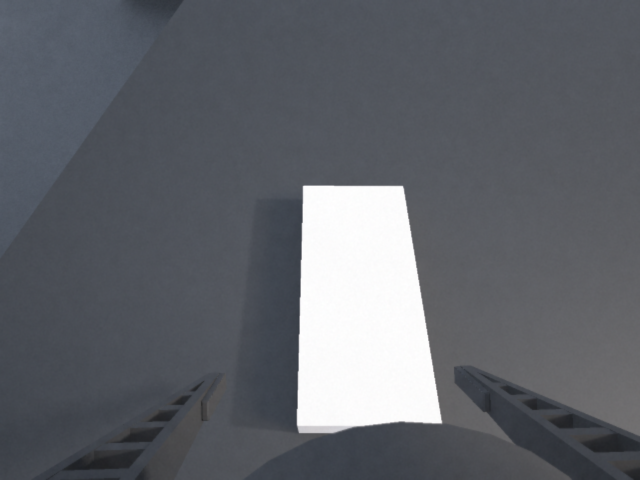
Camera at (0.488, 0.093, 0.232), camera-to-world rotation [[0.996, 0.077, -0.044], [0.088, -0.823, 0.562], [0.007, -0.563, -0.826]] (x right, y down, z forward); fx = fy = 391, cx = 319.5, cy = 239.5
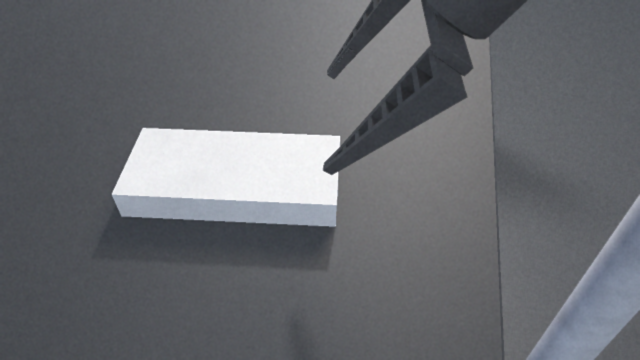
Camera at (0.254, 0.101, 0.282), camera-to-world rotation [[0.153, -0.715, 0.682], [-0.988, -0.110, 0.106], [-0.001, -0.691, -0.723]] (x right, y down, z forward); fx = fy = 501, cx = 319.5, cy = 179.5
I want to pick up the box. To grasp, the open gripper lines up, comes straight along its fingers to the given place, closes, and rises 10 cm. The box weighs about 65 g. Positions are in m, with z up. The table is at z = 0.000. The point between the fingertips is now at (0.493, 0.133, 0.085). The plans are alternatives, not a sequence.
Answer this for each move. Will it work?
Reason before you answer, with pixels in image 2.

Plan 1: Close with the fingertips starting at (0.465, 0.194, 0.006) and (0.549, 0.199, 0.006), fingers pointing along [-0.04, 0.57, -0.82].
Open fingertips: (237, 220) and (258, 141)
Their height above the table: 0.006 m
Way in: clear.
The fingers overlap it by 0.023 m from their tips.
Width at the pads: 0.070 m
Once gripped, the pads press on it head-on.
Weight: about 65 g
Center of mass: (234, 174)
The pads can hold that.
Answer: Yes

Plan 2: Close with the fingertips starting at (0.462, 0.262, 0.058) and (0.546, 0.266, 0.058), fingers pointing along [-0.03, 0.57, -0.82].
Open fingertips: (123, 161) and (164, 84)
Their height above the table: 0.058 m
Way in: clear.
Between the pads: nothing. They close 0.039 m short of it.
Answer: No

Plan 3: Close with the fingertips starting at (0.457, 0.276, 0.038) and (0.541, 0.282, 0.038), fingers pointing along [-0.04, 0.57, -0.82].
Open fingertips: (108, 185) and (148, 107)
Their height above the table: 0.038 m
Way in: clear.
Between the pads: nothing. They close 0.022 m to the side of it.
Answer: No

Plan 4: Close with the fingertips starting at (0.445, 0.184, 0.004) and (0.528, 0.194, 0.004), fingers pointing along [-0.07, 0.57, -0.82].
Open fingertips: (243, 247) and (258, 161)
Their height above the table: 0.004 m
Way in: a finger hits the box at (278, 141).
Answer: No

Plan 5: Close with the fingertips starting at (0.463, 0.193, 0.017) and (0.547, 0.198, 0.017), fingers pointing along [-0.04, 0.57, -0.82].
Open fingertips: (235, 213) and (257, 133)
Their height above the table: 0.017 m
Way in: clear.
The fingers overlap it by 0.010 m from their tips.
Width at the pads: 0.070 m
Once gripped, the pads press on it head-on.
Weight: about 65 g
Center of mass: (234, 174)
The pads can hold that.
Answer: Yes
